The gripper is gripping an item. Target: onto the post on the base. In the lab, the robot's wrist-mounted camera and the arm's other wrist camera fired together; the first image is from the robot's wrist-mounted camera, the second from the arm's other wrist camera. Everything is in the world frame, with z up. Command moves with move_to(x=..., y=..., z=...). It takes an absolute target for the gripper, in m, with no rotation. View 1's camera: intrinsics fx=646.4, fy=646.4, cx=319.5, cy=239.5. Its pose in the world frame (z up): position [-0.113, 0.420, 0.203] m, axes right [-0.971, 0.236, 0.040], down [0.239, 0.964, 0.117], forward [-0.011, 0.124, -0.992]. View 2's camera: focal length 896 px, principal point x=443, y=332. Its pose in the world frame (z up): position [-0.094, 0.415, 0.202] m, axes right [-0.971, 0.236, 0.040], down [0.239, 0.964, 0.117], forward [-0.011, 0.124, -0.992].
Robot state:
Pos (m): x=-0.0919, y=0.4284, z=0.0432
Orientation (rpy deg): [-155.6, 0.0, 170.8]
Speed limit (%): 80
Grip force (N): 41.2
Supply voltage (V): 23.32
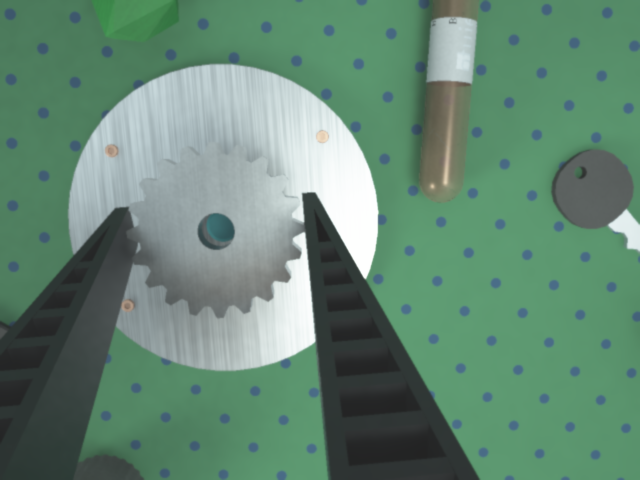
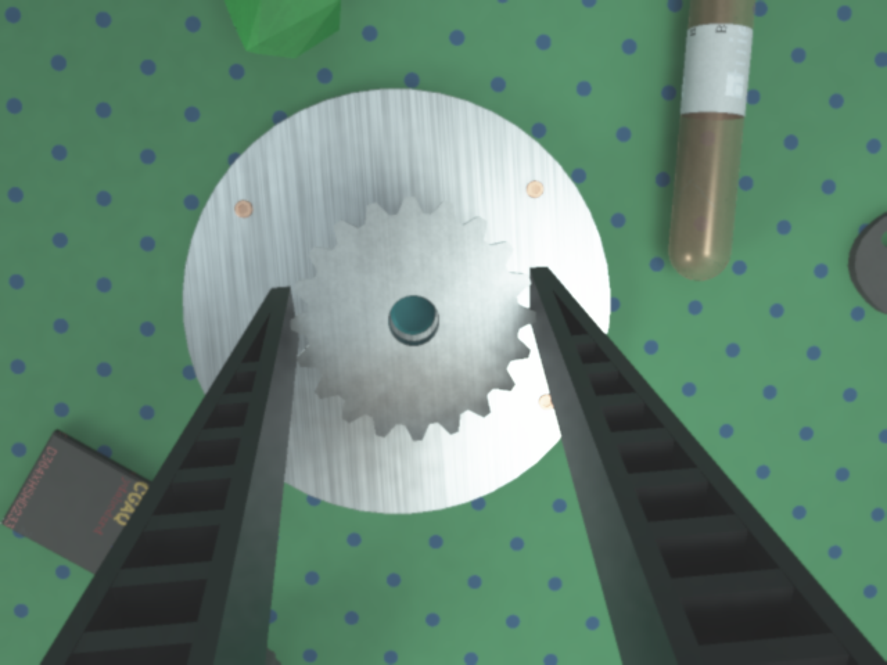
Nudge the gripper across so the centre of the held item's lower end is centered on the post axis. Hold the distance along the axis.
move_to(x=-0.0919, y=0.4284, z=0.0432)
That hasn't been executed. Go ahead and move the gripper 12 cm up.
move_to(x=-0.0919, y=0.4284, z=0.1632)
